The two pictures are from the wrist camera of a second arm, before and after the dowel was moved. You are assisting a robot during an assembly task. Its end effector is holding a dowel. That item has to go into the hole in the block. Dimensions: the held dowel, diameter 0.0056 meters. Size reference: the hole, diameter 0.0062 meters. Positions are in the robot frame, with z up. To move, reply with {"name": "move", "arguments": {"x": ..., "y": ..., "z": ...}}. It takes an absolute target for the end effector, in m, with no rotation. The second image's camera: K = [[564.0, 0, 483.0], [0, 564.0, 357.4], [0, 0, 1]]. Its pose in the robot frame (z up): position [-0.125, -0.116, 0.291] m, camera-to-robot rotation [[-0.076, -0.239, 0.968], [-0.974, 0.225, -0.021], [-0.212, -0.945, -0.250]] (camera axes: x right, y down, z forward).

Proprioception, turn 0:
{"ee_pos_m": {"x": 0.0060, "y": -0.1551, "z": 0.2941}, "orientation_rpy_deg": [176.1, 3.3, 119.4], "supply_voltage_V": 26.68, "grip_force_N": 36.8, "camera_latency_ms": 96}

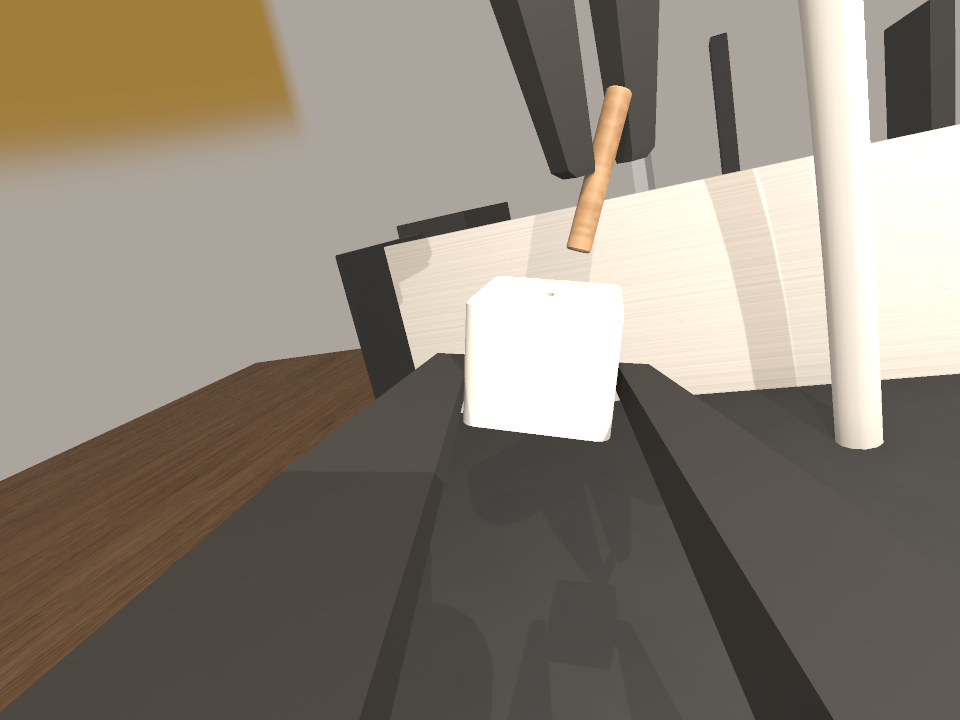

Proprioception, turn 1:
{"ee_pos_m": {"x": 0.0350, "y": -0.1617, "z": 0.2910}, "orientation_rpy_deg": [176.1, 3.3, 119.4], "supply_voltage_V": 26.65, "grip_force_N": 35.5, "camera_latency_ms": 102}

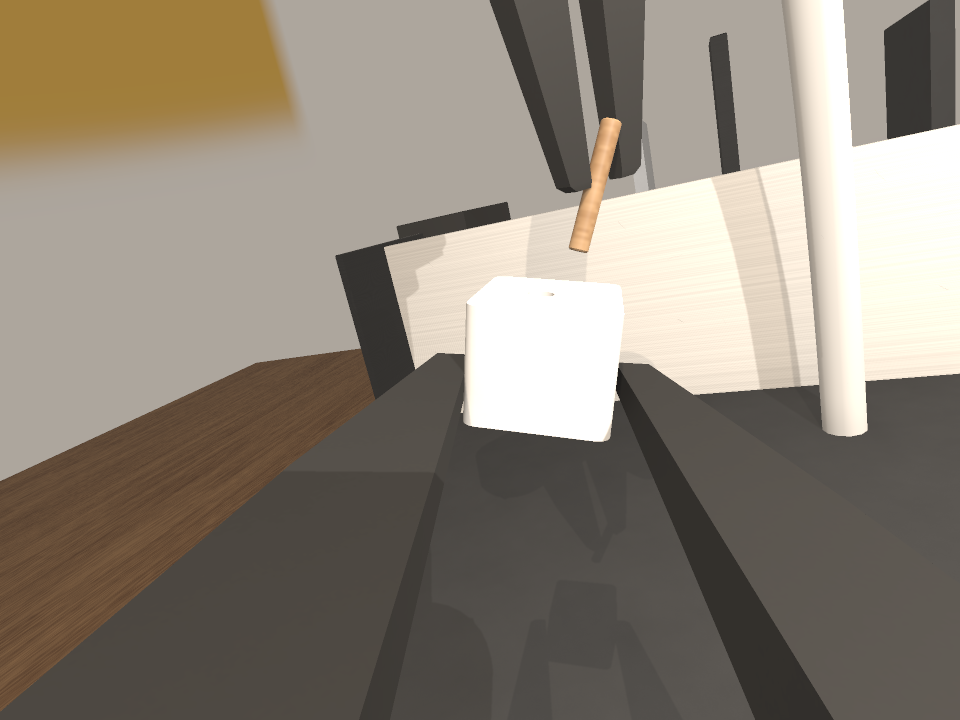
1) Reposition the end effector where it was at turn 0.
{"name": "move", "arguments": {"x": 0.0060, "y": -0.1551, "z": 0.2941}}

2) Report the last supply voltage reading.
26.65 V
